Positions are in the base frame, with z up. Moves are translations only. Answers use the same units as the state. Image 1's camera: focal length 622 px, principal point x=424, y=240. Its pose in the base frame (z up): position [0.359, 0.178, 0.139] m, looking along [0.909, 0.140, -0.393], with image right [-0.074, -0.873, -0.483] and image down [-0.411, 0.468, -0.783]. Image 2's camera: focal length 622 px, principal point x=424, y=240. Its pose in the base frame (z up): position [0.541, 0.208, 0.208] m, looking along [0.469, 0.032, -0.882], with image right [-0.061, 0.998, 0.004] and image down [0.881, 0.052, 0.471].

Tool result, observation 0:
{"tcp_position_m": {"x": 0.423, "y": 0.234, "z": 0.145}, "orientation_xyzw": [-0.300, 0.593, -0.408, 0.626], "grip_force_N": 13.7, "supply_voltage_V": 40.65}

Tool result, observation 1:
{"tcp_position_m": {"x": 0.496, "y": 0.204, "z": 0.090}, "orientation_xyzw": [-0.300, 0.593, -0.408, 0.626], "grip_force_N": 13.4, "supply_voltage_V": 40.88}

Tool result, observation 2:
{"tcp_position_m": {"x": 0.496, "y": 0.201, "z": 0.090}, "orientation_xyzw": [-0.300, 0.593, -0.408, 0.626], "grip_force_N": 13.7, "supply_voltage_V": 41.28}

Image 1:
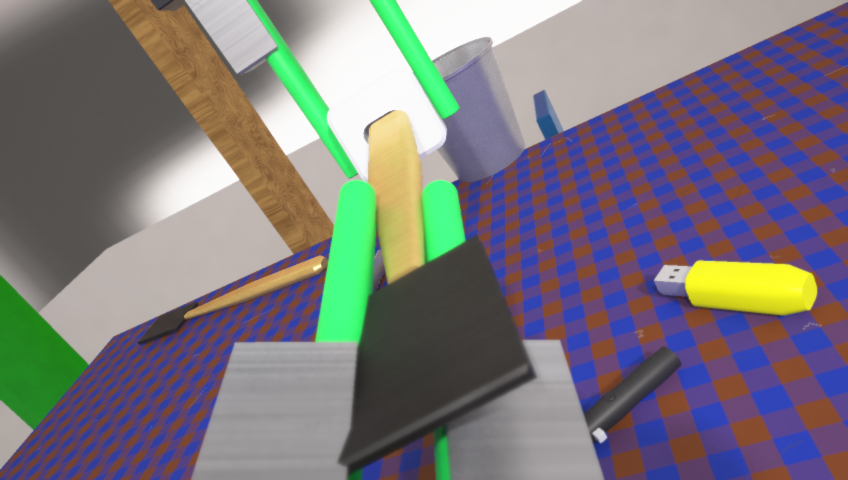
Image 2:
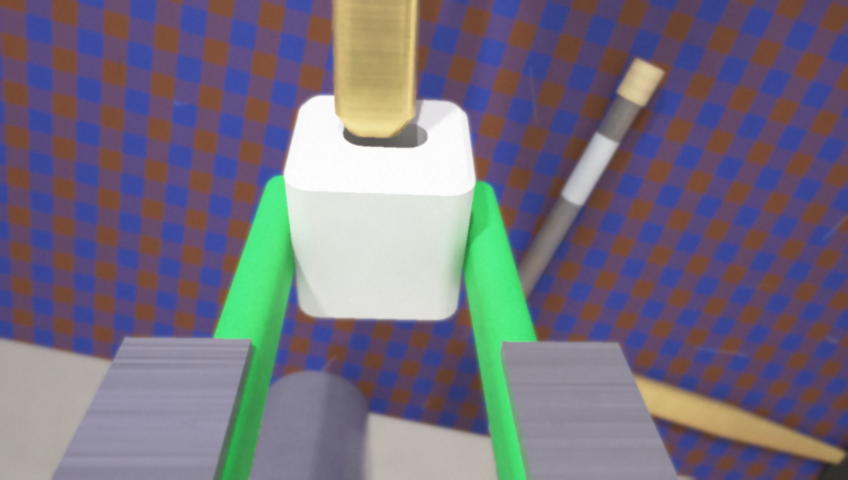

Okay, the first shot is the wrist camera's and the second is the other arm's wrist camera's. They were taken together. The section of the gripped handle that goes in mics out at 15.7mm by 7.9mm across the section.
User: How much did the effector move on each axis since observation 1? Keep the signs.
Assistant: {"x": 0.000, "y": -0.003, "z": 0.000}
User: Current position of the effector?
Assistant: {"x": 0.496, "y": 0.201, "z": 0.090}
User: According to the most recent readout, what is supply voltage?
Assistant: 41.28 V
